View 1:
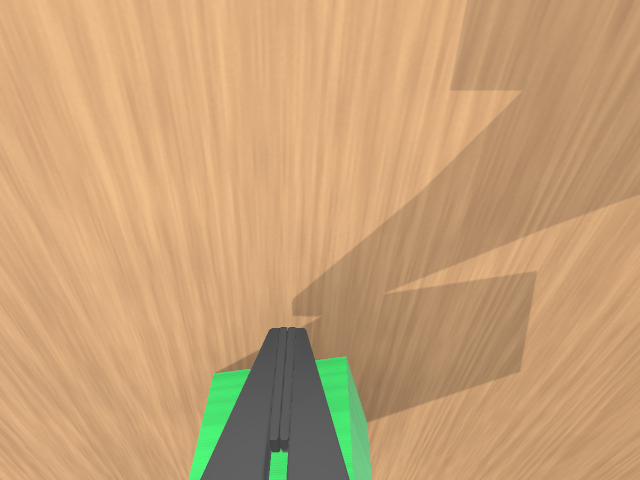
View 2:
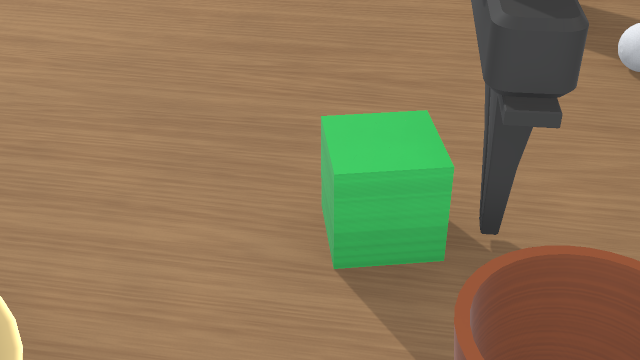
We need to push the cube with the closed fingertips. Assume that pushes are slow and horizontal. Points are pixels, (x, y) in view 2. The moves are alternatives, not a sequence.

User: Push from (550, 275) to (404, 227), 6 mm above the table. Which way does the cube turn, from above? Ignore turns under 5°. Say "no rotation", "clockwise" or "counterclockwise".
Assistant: clockwise

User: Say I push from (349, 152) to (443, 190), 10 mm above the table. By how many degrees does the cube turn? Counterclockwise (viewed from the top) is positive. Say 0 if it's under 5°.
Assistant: -36

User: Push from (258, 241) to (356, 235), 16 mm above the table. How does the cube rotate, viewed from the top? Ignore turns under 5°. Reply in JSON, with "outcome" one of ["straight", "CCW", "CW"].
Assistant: {"outcome": "CCW"}

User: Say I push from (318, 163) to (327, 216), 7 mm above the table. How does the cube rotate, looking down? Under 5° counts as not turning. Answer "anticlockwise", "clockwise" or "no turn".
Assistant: anticlockwise

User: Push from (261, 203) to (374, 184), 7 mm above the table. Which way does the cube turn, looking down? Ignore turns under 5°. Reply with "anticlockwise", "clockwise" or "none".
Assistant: clockwise

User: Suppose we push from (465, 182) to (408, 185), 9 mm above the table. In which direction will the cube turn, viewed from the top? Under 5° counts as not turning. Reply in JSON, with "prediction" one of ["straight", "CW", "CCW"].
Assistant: {"prediction": "CCW"}

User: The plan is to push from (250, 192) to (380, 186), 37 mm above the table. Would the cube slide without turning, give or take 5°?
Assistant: No

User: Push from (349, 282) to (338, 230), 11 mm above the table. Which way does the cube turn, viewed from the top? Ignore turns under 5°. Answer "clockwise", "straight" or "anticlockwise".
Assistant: clockwise

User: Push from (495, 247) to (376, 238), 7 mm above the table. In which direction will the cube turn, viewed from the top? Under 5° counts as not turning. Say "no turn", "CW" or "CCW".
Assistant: CW

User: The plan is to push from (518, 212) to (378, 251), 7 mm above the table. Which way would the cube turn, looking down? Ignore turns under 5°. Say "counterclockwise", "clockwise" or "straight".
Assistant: clockwise
